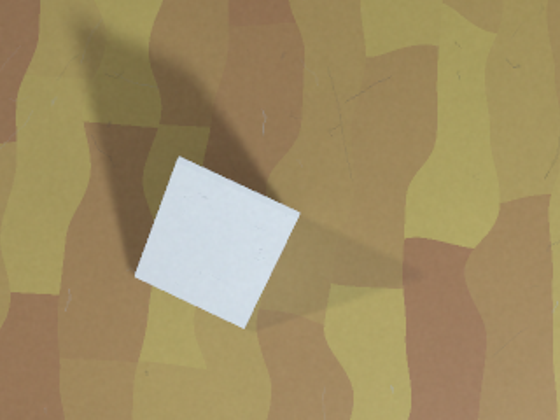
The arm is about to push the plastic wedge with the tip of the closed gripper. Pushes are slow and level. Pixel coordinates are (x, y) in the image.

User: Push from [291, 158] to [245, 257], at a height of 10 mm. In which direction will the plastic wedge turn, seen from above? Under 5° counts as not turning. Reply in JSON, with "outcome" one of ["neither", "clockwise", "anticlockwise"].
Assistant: {"outcome": "clockwise"}
